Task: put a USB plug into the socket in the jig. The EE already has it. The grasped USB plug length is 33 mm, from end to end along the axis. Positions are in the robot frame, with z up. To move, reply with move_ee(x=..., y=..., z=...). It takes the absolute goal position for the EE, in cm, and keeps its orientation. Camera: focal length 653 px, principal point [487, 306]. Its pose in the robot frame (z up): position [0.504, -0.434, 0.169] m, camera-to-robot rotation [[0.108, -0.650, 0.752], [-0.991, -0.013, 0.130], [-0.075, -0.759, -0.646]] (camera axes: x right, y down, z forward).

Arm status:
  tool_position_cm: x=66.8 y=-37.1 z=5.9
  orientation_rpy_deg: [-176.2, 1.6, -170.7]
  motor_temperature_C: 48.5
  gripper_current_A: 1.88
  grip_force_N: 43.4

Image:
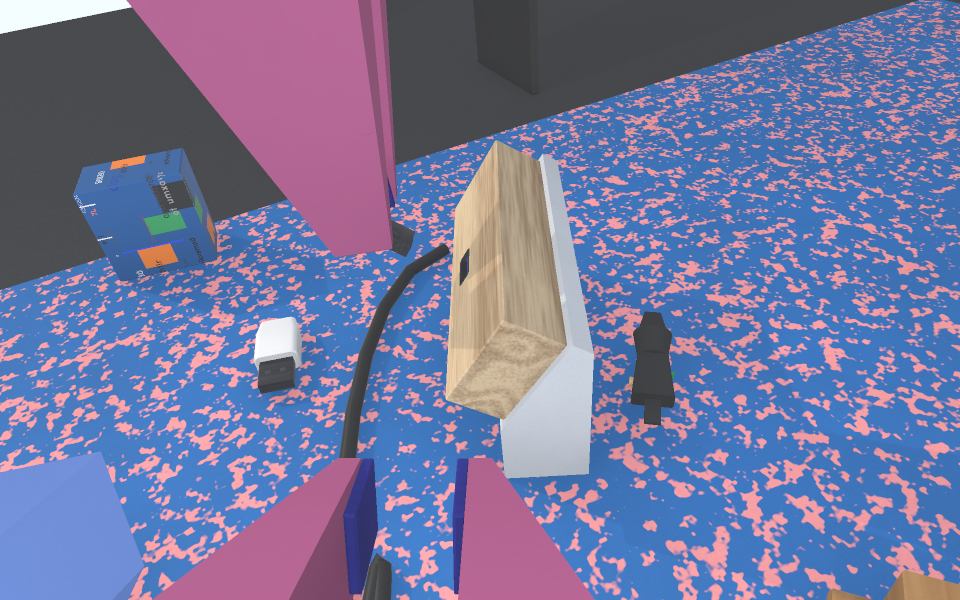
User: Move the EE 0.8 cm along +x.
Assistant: move_ee(x=67.6, y=-37.1, z=5.9)
